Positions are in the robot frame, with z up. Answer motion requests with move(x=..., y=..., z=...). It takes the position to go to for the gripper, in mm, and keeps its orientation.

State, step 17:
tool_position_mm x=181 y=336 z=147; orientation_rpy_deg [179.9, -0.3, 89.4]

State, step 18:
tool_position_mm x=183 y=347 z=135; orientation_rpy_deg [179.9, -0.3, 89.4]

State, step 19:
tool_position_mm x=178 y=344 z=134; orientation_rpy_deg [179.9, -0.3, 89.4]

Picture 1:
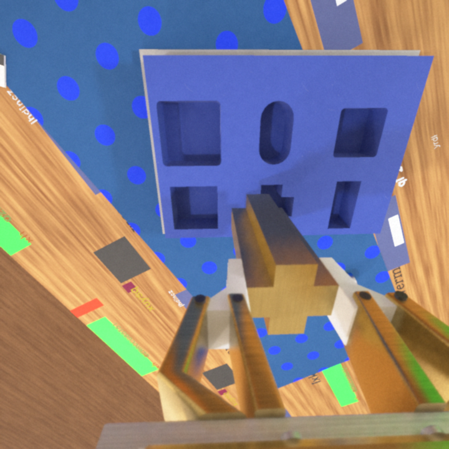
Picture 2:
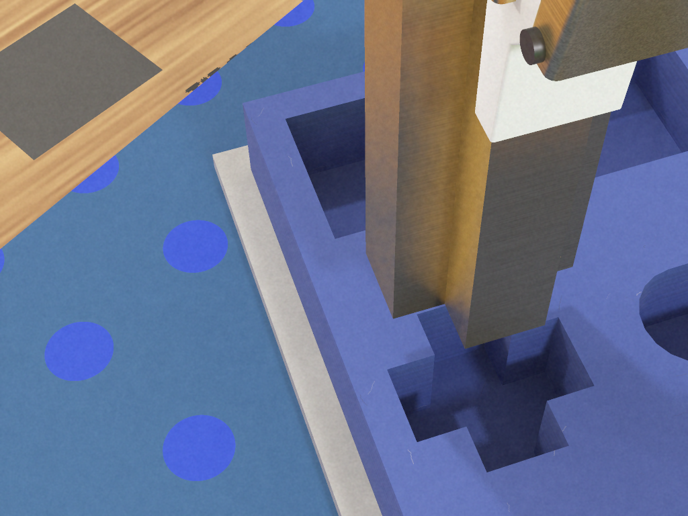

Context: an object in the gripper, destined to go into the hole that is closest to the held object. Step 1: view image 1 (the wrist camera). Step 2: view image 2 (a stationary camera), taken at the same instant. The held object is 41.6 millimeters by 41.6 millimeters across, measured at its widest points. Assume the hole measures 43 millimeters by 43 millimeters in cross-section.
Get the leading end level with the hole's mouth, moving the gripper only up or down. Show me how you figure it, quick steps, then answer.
Now at x=178 y=344 z=134
Move by x=0 y=0 z=-24
x: 178 + 0 = 178
y: 344 + 0 = 344
z: 134 - 24 = 110
Answer: move(x=178, y=344, z=110)
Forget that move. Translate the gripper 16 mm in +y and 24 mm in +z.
move(x=178, y=360, z=158)
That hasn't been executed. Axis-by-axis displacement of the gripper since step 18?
x=-5 y=-3 z=-1
